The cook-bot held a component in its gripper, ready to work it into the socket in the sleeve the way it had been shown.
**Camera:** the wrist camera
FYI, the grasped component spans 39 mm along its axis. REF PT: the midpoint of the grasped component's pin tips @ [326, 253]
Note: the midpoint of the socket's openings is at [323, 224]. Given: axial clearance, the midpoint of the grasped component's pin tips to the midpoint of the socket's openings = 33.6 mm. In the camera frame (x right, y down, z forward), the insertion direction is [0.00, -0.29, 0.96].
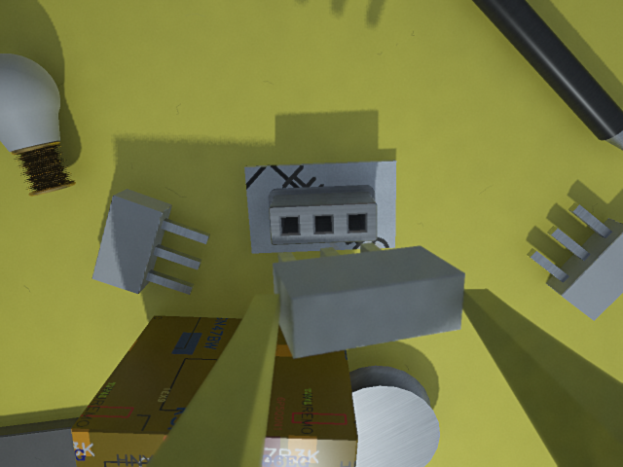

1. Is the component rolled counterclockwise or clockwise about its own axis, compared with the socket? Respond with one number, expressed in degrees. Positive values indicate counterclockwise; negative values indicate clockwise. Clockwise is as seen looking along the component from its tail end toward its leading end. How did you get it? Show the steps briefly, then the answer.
Across its leading end, its midline runs from [278, 259] to [372, 248]
Matched to the socket, that would run from [278, 260] to [372, 247]
So it's rolled about 1° clockwise
=> -1
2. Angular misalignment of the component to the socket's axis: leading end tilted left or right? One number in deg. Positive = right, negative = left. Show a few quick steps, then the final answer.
Leading end at [326, 253]
30 mm back along its center line: [366, 297]
If it were straight, that would be at [330, 299]
The difference has a component of 35.8 px right
At about 4.6 px/mm, that's 35.8 / 4.6 = 7.8 mm
Its tail end leans asin(7.8 / 30) = 15° that way, so its leading end points left
=> -15
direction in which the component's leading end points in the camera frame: [-0.26, -0.28, 0.92]
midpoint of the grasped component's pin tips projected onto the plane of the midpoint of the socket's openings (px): [323, 222]
